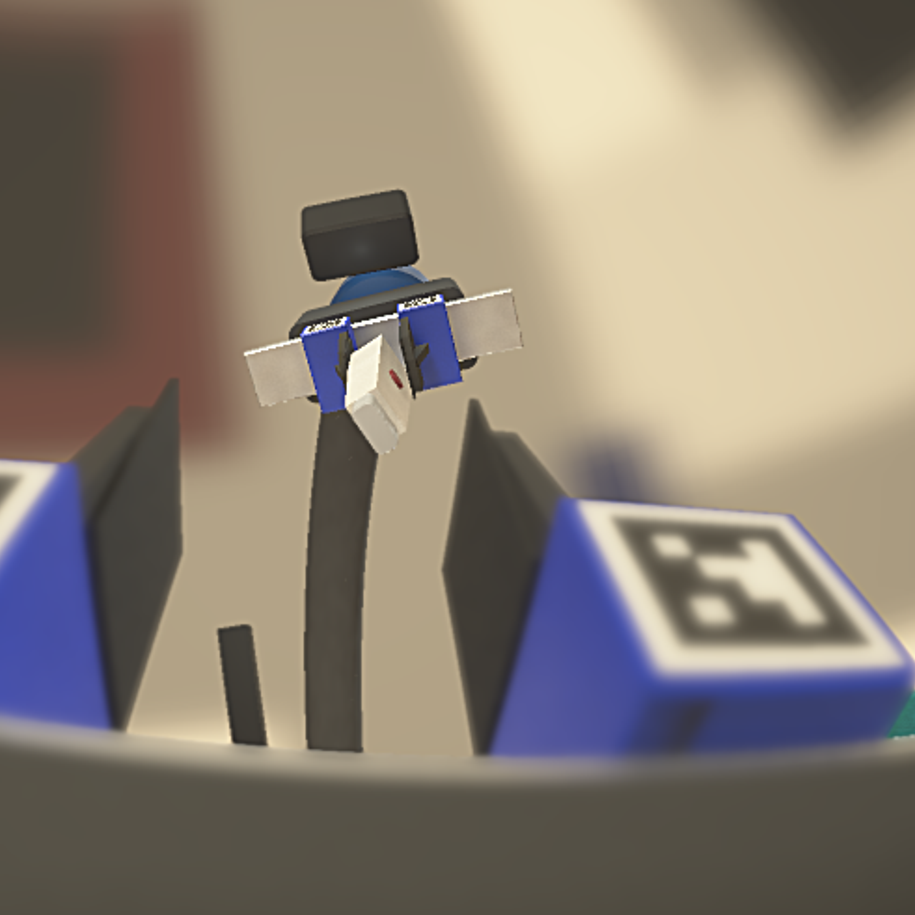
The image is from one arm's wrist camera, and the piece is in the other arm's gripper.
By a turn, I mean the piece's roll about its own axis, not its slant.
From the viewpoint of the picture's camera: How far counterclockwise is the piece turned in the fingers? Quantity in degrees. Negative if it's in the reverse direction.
20

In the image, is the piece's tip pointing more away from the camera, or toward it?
Toward

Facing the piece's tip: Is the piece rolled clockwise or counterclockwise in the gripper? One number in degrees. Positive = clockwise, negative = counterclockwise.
-20
